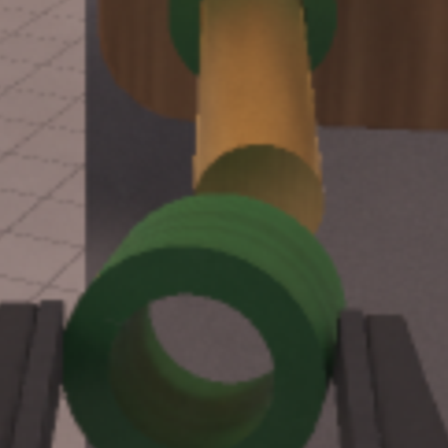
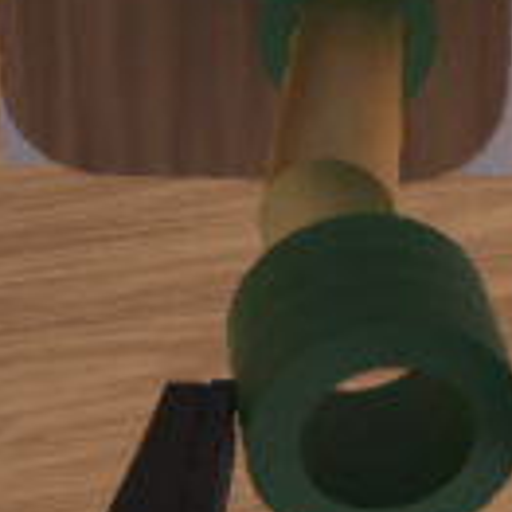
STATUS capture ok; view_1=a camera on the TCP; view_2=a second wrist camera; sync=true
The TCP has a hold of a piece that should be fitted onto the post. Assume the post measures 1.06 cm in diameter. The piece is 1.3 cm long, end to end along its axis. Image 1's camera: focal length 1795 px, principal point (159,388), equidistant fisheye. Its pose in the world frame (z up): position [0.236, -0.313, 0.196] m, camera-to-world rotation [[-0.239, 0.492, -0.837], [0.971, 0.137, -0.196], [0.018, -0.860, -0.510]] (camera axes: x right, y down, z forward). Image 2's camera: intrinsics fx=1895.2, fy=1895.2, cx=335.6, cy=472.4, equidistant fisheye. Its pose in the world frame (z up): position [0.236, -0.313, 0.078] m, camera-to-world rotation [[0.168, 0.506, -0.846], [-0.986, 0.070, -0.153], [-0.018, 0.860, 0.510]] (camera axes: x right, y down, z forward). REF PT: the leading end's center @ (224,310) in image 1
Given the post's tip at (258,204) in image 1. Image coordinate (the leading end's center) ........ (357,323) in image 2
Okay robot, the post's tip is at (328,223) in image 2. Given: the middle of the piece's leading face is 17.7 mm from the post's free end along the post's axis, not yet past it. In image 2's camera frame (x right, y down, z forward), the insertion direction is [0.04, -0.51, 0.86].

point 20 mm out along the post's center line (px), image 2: (316,342)
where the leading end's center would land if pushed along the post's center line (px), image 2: (363,220)

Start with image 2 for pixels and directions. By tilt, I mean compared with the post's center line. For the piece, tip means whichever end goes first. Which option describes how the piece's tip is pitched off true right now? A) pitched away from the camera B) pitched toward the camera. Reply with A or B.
B

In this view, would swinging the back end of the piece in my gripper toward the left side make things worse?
No

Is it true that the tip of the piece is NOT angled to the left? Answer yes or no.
no

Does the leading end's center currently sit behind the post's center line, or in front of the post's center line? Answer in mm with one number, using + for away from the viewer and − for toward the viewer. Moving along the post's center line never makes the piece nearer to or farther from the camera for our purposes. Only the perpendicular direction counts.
-0.5
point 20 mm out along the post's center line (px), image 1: (262,322)
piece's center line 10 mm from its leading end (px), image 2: (380,413)

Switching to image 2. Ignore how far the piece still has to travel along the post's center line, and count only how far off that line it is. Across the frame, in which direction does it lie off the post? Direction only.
right
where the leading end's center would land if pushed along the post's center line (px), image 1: (225,207)
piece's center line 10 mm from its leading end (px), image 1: (199,359)

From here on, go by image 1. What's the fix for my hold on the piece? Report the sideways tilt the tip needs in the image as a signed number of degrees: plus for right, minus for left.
-10°

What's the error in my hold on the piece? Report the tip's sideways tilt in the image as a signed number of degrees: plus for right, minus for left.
10°

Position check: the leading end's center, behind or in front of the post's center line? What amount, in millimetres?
0.3 mm behind

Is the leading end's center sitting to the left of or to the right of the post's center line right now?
left
